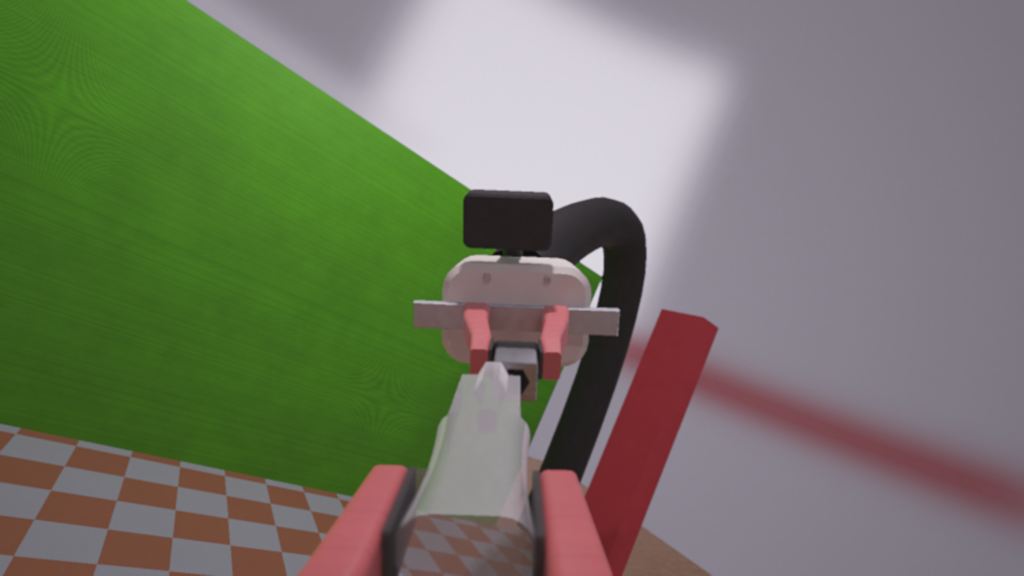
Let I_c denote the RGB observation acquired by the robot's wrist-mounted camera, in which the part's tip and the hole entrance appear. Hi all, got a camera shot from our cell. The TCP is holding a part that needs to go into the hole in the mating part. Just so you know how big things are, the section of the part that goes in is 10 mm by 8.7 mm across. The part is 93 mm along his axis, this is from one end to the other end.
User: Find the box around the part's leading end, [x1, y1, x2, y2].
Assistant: [480, 362, 506, 385]
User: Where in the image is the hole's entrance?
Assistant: (515, 381)
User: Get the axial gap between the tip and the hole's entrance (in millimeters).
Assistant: 2.8
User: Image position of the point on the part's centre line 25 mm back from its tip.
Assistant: (489, 399)
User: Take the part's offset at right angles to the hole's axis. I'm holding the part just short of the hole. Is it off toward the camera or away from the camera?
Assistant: It's off toward the camera.
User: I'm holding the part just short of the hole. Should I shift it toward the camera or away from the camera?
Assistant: I should shift it away from the camera.
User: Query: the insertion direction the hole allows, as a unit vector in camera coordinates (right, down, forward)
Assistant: [0.01, -0.15, 0.99]
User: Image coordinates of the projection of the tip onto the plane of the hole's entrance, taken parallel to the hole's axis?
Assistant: (493, 371)
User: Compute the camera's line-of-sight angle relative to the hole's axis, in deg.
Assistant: 19.3
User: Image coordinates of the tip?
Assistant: (493, 373)
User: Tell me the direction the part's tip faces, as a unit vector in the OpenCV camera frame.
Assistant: [0.01, -0.12, 0.99]
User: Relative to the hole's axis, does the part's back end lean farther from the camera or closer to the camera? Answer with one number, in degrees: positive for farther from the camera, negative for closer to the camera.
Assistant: -1.4
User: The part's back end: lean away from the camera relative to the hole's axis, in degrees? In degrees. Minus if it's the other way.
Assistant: -1.4
